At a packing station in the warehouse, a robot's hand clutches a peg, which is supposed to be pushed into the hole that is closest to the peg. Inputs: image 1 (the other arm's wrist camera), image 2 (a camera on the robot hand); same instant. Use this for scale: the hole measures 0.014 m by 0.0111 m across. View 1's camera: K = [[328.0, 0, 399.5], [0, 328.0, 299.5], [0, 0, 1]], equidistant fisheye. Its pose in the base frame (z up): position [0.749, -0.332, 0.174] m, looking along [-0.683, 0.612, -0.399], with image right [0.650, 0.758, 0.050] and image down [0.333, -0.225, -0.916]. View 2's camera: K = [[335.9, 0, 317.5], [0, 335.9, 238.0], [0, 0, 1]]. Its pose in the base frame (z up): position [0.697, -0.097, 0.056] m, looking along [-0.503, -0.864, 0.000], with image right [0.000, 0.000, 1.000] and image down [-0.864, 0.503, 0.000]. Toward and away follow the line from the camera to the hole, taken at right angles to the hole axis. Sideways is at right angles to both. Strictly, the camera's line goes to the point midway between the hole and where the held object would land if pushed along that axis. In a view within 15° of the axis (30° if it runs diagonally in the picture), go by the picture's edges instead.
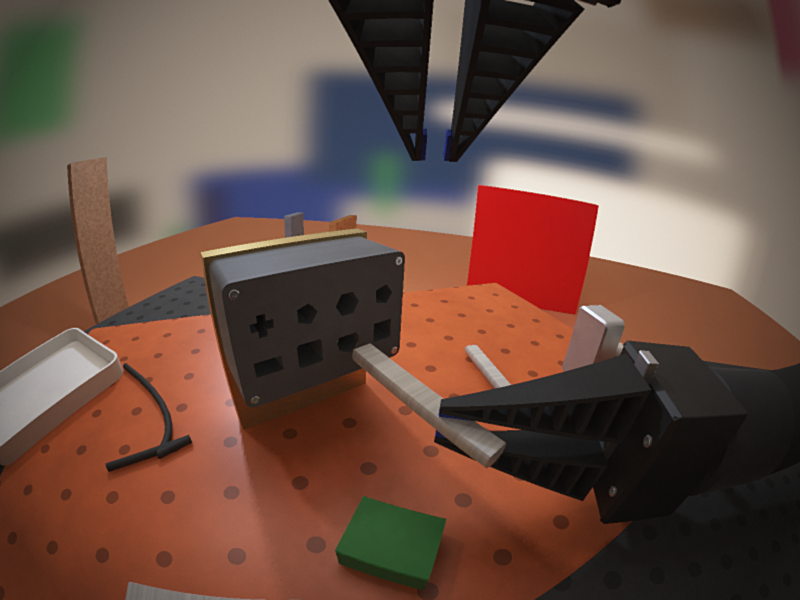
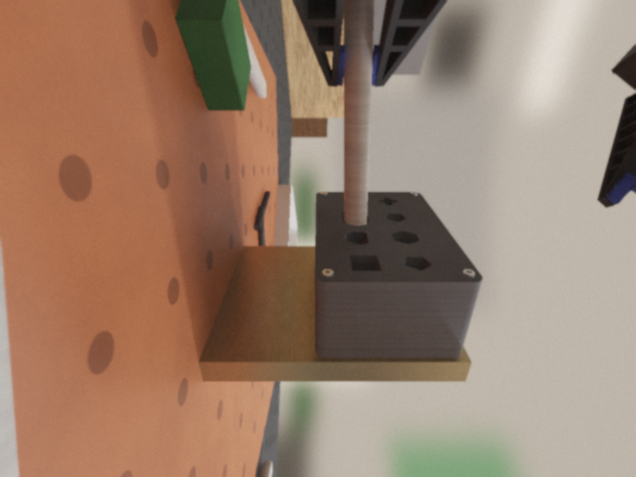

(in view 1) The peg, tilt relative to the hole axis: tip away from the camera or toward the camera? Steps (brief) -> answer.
Tip at (362, 352)
50 mm back along its center line: (425, 402)
If it were straight, that would be at (423, 400)
The difference has a component of 2.9 px away from the camera
At about 1.11 px/mm, that's 2.9 / 1.11 = 2.6 mm
Its tail end leans asin(2.6 / 50) = 3° that way, so its tip points toward the camera
=> Toward

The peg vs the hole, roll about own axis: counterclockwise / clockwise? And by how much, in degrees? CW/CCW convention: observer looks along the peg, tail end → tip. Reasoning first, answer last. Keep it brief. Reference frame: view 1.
Across its tip, its midline runs from (352, 355) to (371, 348)
Matched to the hole, that would run from (352, 355) to (371, 348)
So it's rolled about 0°
=> 0°

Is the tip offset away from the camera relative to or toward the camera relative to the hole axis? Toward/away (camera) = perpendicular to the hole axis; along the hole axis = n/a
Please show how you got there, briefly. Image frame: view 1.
View 1: tip at (362, 352), hole at (348, 341)
View 2: tip at (357, 219), hole at (359, 237)
Let g be the gap along the axis, d the offset away from view 1's camera, and s the offset downward in view 1
s ≈ -0.5 mm
In view 1 it looks 9.6 mm out along the axis: 0.67 g + 0.74 d = 9.6
In view 2 it looks 8.8 mm out along the axis: 0.88 g - 0.35 d + 0.31 s = 8.8
Solving: g = 11.3 mm, d = 2.8 mm
=> Away
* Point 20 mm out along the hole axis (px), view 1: (367, 357)
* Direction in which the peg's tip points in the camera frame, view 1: [-0.65, -0.37, 0.66]
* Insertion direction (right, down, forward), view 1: [-0.63, -0.34, 0.70]
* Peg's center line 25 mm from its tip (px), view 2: (358, 170)
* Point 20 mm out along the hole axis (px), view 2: (361, 201)
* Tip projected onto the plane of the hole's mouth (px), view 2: (356, 239)
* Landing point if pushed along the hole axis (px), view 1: (351, 343)
